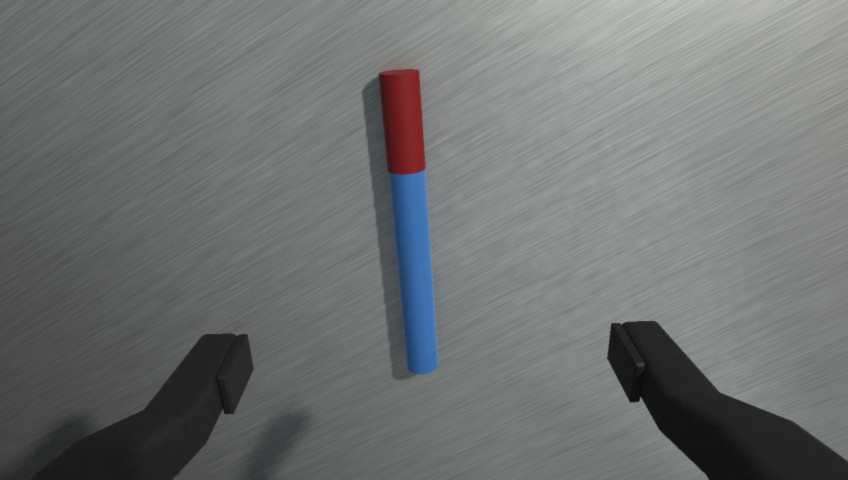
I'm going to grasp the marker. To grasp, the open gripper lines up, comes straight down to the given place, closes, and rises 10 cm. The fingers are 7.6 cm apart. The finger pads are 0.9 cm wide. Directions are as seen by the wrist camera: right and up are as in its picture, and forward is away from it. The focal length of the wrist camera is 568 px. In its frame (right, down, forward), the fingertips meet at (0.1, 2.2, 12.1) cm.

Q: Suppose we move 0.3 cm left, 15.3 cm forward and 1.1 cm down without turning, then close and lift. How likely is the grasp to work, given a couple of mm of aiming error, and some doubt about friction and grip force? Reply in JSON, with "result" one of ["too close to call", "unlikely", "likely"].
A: {"result": "likely"}

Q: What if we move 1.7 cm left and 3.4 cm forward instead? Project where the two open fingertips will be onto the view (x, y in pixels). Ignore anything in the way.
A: (226, 326) and (504, 318)

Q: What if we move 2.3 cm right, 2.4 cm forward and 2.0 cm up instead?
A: (371, 256) and (669, 247)

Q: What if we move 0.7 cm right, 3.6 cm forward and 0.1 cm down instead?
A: (315, 330) and (589, 322)

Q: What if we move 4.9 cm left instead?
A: (21, 351) and (377, 340)
